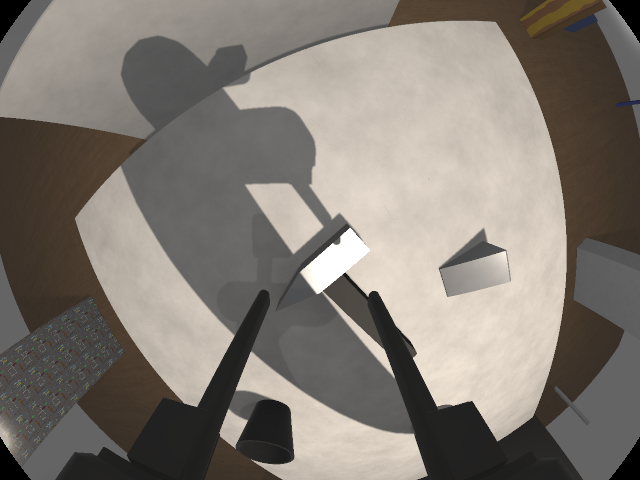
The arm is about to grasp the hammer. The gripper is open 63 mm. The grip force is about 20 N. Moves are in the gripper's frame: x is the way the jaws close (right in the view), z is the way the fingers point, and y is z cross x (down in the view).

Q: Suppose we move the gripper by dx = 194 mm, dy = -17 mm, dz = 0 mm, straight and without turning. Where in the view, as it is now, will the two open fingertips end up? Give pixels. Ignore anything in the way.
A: [518, 269] and [555, 265]

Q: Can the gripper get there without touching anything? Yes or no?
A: Yes
